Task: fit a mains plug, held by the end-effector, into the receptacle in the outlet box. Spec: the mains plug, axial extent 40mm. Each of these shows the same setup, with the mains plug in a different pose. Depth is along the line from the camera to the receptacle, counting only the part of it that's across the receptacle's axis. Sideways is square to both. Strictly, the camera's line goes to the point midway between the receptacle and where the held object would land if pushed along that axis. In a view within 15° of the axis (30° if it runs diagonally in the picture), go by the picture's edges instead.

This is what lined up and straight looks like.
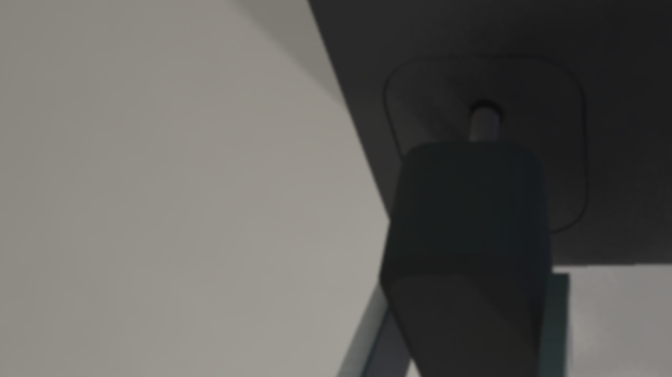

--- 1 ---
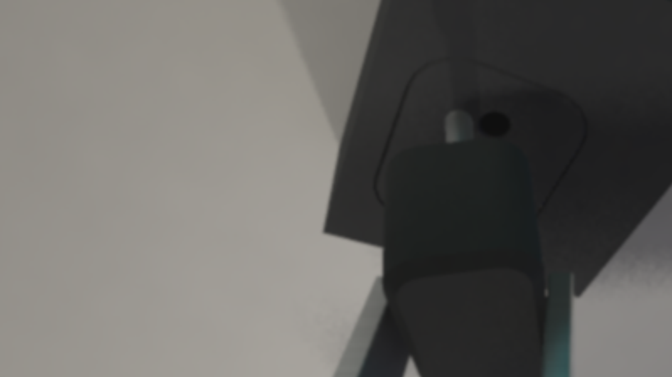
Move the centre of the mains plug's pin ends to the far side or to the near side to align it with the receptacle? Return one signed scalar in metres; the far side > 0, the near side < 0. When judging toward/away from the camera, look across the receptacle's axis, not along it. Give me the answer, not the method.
0.005

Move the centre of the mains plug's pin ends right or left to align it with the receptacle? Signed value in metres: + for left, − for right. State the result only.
-0.002

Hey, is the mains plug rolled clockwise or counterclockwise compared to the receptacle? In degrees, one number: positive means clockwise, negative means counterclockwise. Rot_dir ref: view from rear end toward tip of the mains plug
-28.4

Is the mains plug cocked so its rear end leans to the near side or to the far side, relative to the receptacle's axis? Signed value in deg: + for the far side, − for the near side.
-1.0

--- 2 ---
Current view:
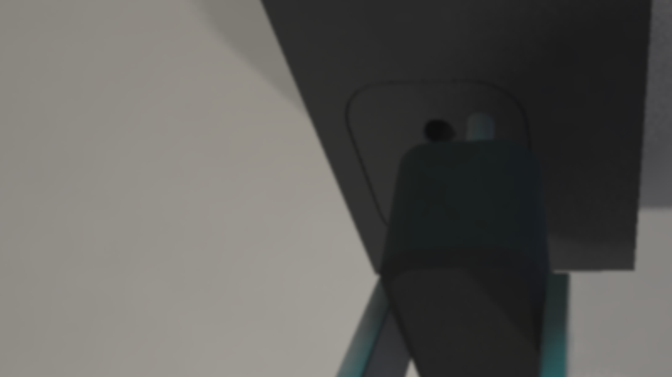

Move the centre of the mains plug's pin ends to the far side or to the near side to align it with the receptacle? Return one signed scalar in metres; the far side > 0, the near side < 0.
0.010

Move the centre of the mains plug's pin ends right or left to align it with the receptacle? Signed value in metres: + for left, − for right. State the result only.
0.007

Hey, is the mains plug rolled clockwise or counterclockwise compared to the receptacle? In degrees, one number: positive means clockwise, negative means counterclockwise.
0.0

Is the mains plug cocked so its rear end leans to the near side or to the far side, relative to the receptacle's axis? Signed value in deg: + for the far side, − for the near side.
-1.5

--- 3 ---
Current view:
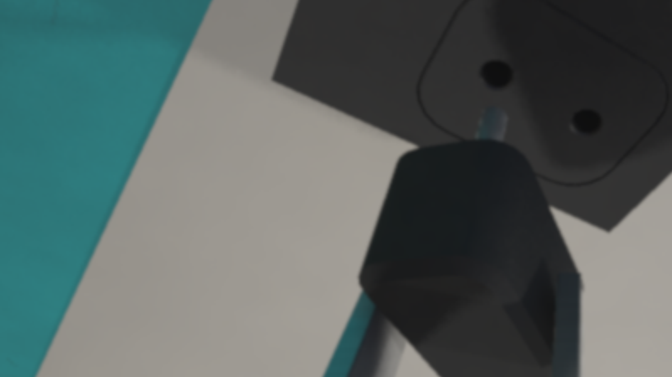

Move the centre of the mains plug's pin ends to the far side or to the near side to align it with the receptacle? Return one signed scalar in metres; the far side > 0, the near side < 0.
-0.004

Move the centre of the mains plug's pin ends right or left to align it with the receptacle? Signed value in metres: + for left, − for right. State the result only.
-0.005

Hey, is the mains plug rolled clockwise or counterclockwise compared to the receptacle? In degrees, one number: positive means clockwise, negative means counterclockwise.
40.9

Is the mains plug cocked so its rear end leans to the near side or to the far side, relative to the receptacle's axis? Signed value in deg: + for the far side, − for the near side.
2.2

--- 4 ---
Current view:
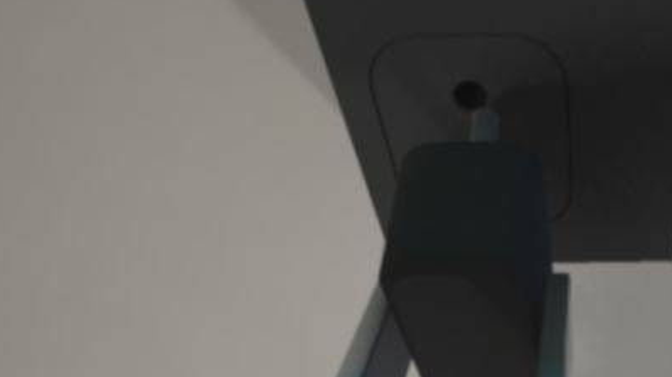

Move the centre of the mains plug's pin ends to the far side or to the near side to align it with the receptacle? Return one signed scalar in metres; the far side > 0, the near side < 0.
0.000

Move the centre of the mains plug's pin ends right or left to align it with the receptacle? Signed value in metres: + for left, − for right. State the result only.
0.003

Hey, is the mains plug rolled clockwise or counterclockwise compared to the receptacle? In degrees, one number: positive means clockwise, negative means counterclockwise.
0.0

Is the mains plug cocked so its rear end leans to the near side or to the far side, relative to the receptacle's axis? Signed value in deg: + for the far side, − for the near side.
4.8

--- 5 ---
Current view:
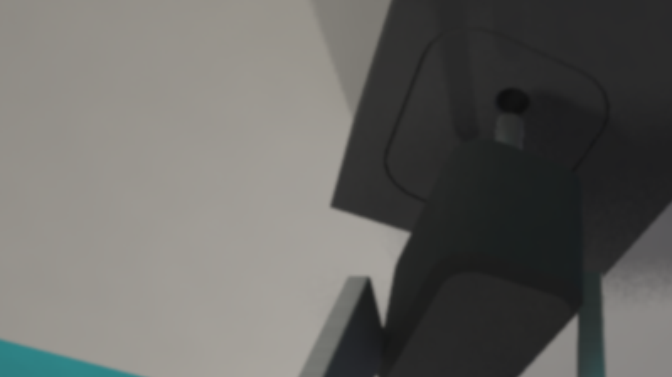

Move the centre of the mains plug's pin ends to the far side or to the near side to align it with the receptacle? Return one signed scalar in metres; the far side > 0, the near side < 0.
0.000

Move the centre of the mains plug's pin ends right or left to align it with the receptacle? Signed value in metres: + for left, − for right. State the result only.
0.000

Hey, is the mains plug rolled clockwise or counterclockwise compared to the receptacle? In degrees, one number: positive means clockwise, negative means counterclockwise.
0.0

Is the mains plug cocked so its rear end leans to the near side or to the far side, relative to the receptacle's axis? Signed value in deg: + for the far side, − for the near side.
0.0

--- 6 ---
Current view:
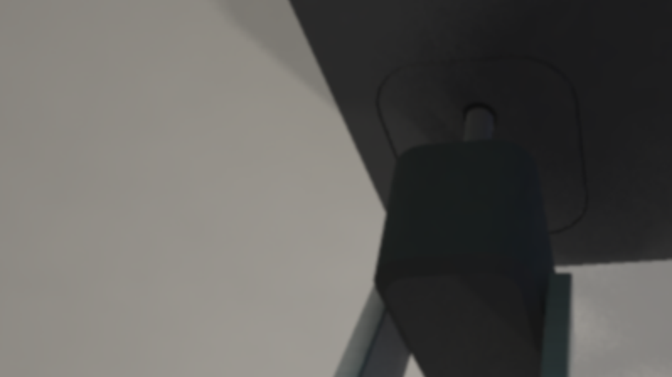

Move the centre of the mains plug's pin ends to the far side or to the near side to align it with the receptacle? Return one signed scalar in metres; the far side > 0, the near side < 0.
0.000

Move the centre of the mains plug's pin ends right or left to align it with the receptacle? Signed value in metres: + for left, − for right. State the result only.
0.000

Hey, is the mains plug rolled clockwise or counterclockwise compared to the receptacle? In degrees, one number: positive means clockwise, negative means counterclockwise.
0.0

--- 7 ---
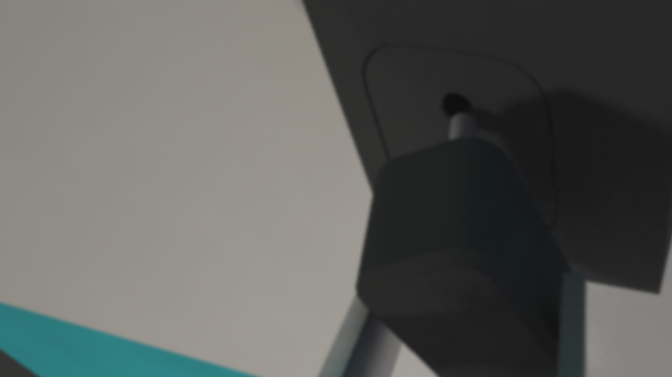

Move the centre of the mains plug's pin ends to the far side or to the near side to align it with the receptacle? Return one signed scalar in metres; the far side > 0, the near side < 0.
0.002

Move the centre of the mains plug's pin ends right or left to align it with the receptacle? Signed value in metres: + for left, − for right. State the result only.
0.004

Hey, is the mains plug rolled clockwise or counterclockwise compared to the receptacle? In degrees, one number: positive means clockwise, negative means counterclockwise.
-17.8

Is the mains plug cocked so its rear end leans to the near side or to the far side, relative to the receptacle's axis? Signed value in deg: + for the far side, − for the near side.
-7.4
